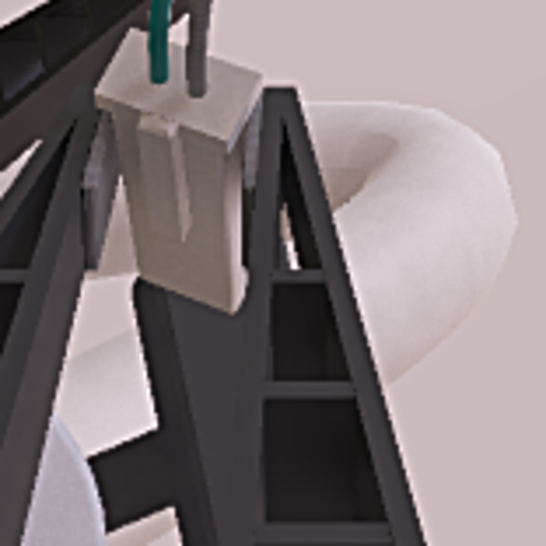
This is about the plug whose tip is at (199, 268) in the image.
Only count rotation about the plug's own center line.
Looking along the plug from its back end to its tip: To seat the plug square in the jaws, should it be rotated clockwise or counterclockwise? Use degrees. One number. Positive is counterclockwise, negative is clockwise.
22
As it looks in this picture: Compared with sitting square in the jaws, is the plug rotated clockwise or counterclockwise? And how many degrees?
clockwise, 22°
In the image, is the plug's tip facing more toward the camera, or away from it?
away
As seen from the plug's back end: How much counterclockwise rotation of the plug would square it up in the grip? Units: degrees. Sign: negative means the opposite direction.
22
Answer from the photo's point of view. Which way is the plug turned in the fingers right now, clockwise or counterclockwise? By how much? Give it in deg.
clockwise, 22°
